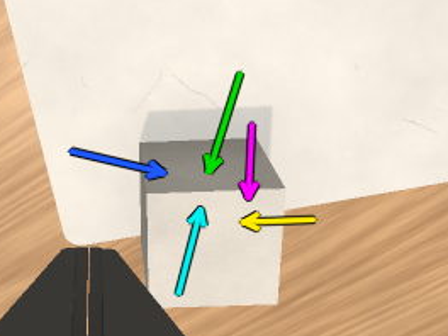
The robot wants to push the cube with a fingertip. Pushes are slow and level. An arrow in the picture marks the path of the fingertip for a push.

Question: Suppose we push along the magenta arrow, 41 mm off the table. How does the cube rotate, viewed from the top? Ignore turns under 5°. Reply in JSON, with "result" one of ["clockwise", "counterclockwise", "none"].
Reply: {"result": "clockwise"}
